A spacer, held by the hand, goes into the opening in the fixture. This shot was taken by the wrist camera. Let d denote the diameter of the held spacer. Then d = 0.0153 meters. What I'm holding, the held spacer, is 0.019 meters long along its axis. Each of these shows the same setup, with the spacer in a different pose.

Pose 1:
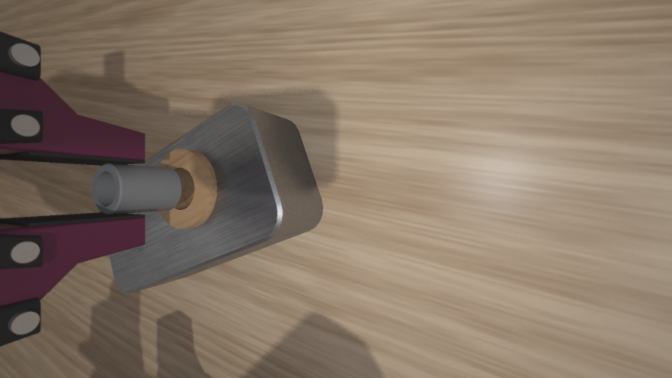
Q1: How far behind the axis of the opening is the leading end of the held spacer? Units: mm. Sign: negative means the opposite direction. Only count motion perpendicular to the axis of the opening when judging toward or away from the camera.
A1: 0.1

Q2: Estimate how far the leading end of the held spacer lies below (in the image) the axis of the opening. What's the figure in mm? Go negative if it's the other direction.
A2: 0.1

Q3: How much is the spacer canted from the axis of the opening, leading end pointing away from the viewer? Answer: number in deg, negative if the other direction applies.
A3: 0.0
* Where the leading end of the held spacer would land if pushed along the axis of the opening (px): (179, 188)

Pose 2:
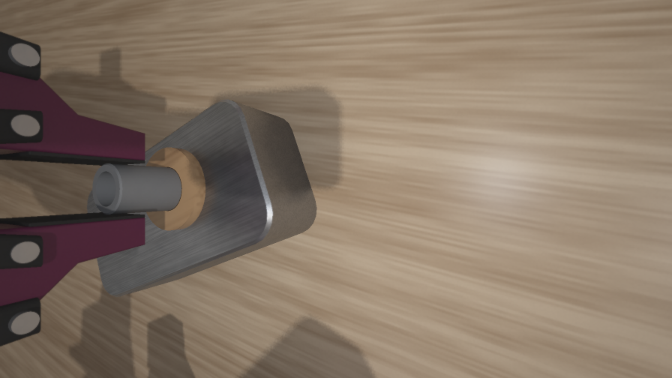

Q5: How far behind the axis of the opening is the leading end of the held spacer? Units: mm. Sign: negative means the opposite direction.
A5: 0.0

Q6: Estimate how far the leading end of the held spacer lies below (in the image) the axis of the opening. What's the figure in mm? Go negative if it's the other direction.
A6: 0.0

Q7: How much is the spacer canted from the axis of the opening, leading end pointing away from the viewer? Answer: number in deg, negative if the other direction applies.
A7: 0.0
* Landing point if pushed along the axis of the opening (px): (167, 189)

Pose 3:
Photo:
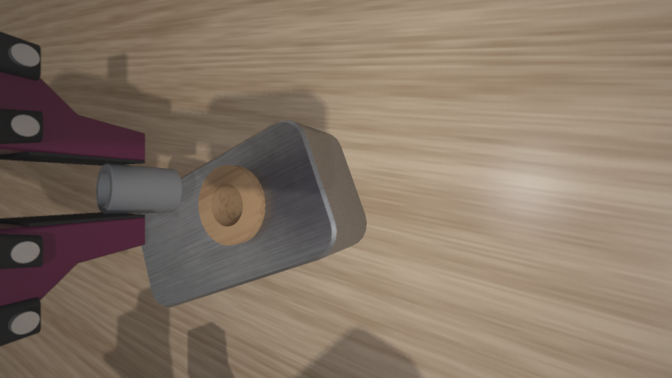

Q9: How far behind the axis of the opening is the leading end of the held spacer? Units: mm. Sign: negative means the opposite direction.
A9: 13.0

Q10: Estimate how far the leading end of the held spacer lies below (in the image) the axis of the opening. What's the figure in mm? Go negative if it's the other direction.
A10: -5.8

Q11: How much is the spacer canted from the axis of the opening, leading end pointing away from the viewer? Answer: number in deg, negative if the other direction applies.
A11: -11.3
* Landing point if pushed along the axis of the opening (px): (201, 190)

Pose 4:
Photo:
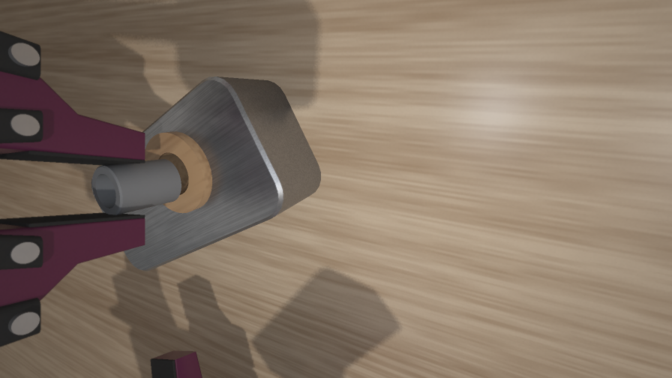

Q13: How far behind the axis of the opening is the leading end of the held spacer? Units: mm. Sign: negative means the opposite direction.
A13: 0.7

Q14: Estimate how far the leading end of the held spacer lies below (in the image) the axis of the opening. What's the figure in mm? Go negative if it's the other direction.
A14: 1.7

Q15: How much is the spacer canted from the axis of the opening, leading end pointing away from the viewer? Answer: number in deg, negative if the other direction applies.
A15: -2.2
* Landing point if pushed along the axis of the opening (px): (172, 179)

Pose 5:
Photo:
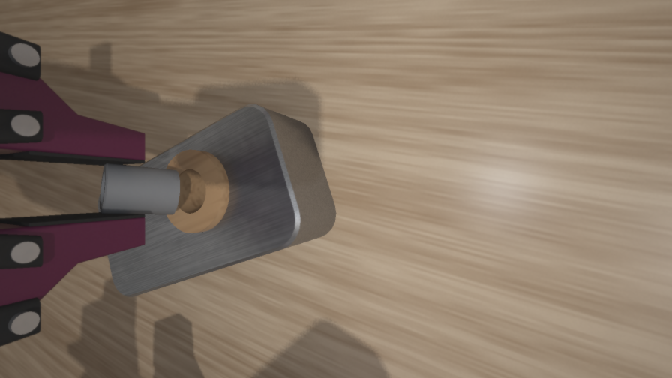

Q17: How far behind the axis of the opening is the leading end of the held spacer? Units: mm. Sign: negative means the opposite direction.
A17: 2.3

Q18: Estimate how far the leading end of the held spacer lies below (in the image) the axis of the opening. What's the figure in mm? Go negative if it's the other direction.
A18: 0.3

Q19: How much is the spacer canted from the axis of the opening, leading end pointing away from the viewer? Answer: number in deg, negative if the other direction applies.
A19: -24.9
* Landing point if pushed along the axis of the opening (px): (184, 192)

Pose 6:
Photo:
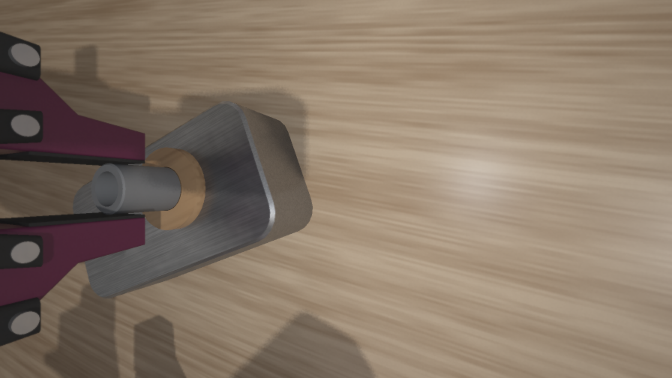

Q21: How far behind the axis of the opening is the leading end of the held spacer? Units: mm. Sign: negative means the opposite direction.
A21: 0.0

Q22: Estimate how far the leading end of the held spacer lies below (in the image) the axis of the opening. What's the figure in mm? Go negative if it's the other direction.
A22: 0.0

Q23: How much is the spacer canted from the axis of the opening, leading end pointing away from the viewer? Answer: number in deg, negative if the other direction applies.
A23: -0.2
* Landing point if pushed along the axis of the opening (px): (165, 188)

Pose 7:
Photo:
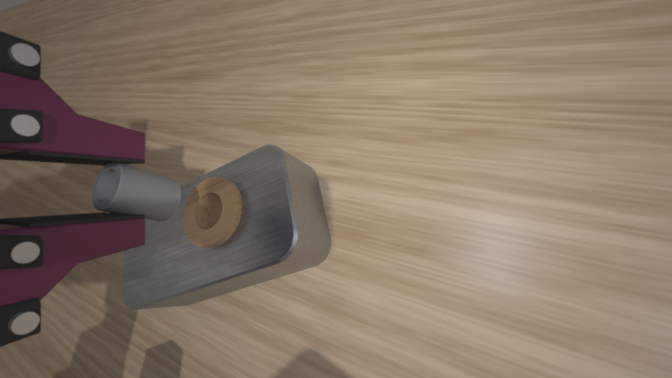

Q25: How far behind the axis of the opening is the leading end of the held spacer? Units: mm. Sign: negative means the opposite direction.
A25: -3.2

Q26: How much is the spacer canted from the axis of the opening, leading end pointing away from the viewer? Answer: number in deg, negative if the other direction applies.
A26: -2.0
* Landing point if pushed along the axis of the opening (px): (213, 211)

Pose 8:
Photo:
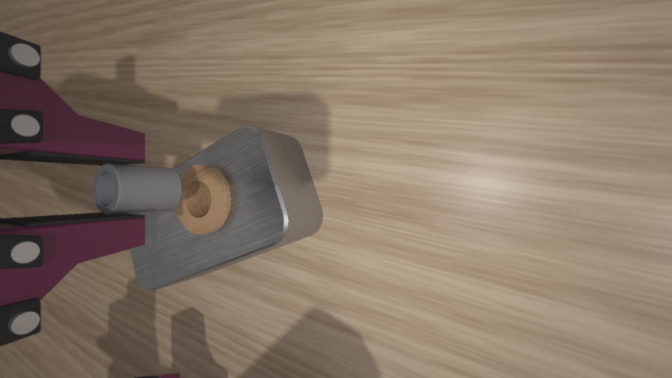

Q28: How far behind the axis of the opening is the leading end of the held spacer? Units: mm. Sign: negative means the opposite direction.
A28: -8.3

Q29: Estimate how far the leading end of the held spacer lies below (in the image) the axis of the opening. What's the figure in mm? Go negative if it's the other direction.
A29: -4.2

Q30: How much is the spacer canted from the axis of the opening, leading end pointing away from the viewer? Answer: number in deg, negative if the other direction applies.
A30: -1.7
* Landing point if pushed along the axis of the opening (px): (211, 189)
